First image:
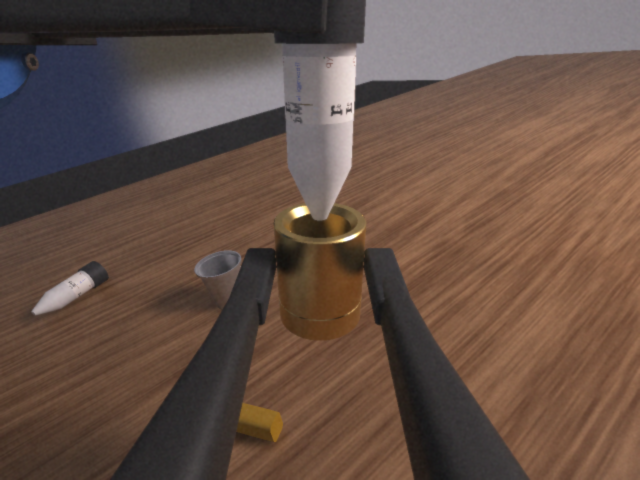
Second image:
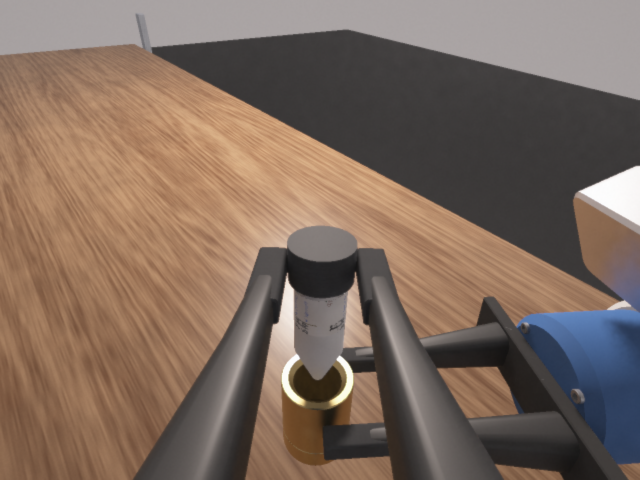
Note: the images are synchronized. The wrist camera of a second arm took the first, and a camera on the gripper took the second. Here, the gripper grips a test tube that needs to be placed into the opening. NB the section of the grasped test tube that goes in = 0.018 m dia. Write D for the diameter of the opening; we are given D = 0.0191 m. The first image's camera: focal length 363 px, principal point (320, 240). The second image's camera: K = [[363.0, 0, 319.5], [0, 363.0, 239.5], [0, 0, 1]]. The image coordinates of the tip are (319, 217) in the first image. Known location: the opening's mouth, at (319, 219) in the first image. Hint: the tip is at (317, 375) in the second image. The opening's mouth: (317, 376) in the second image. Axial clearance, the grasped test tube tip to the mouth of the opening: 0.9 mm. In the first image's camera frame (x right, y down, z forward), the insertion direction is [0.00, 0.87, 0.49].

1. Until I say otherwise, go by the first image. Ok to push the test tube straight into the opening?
Yes. It's lined up and straight, so push it straight in.
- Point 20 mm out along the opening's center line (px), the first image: (319, 155)
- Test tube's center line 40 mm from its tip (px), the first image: (319, 73)
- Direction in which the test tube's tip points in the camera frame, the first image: [0.00, 0.87, 0.49]
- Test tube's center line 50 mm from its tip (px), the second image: (321, 268)
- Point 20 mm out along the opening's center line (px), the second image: (318, 339)
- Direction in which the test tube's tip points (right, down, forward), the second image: [-0.03, 0.86, 0.50]
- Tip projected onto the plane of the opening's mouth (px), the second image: (317, 376)
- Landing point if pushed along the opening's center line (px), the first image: (319, 219)
